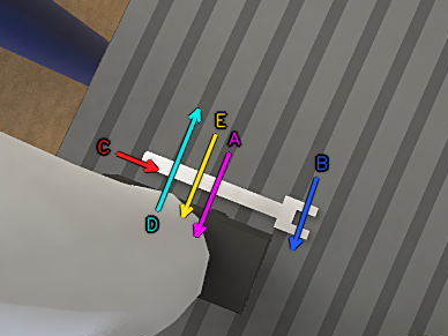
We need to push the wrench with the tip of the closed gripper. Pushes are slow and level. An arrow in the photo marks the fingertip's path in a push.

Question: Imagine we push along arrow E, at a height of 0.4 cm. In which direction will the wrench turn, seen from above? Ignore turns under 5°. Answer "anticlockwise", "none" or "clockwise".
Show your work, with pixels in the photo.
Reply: The push goes from [215, 135] to [183, 215].
In the photo, it goes mostly down.
The center of mass is at [235, 193].
The push's line passes left of the center of mass.
Pushing down, left of the center of mass, turns it counterclockwise.
Answer: anticlockwise
